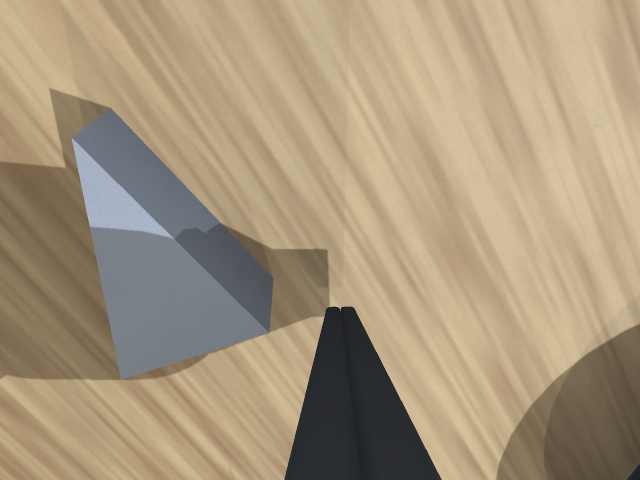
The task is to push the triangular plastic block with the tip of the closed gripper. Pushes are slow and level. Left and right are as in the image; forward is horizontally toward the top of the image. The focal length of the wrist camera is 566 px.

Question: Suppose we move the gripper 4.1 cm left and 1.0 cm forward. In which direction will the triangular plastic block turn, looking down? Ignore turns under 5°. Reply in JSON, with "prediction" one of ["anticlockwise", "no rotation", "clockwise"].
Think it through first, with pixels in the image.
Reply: The push goes from [339, 320] to [171, 288].
In the image, it goes mostly left.
The center of mass is at [170, 265]. Projected to the push's height, it's at [171, 261].
The push's line passes below the center of mass.
Pushing left, below the center of mass, turns it clockwise.
Answer: {"prediction": "clockwise"}

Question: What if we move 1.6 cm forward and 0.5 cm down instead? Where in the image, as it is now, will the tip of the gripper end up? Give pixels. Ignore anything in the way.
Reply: [339, 255]
